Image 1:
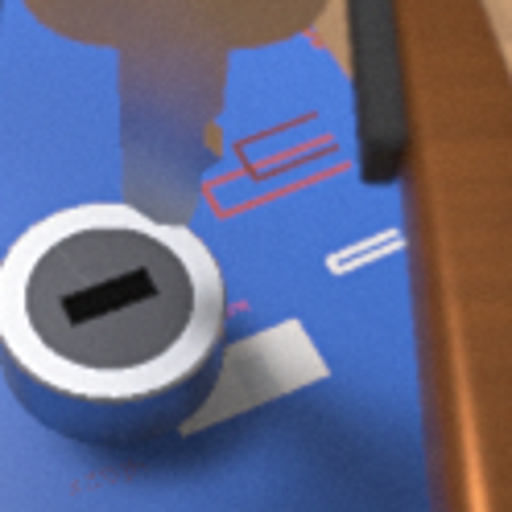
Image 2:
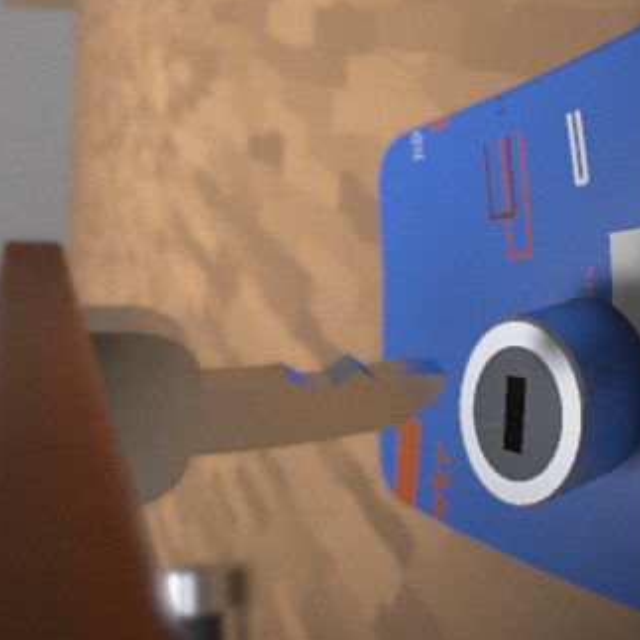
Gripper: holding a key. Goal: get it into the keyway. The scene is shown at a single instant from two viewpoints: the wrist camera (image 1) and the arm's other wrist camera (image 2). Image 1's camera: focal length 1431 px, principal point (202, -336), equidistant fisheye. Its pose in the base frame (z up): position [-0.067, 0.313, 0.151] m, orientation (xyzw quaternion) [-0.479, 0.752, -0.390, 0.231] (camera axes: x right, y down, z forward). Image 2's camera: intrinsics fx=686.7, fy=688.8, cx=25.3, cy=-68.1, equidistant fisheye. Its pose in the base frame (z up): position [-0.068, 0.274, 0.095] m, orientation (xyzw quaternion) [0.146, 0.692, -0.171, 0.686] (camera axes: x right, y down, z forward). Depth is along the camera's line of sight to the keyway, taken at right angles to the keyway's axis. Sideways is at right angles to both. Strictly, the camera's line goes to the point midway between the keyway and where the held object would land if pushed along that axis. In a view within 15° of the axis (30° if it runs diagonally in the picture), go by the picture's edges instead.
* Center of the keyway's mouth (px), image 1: (109, 296)
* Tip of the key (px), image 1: (173, 211)
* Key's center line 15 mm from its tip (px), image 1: (174, 88)
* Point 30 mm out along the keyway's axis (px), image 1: (98, 66)
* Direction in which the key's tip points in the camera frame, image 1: [-0.02, 0.82, 0.57]
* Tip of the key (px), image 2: (437, 376)
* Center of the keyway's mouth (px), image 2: (514, 414)
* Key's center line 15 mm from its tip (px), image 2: (272, 406)
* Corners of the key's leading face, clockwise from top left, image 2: (433, 358), (448, 374), (441, 395), (427, 378)
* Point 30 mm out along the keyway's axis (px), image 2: (190, 484)
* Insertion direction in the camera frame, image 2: [1.00, 0.04, 0.00]
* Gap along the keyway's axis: 8.6 mm
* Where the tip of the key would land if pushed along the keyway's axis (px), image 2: (513, 355)
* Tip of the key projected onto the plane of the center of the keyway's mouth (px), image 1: (172, 267)
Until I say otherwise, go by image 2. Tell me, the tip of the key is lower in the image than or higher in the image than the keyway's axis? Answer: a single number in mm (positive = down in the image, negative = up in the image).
-5.5
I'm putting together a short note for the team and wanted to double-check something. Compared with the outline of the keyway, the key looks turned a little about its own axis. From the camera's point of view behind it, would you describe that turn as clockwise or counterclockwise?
Clockwise
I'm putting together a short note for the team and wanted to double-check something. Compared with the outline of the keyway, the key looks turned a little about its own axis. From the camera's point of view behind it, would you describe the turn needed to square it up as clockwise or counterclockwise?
Counterclockwise
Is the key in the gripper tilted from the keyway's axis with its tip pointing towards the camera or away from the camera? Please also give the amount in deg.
1° towards
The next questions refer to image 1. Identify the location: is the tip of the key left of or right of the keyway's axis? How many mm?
4.9 mm right
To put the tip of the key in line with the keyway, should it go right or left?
Left
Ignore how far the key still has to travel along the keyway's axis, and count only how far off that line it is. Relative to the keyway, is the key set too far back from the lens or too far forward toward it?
Too far back from the lens, 2.7 mm.
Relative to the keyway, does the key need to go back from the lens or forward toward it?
Forward toward the lens, 2.7 mm.
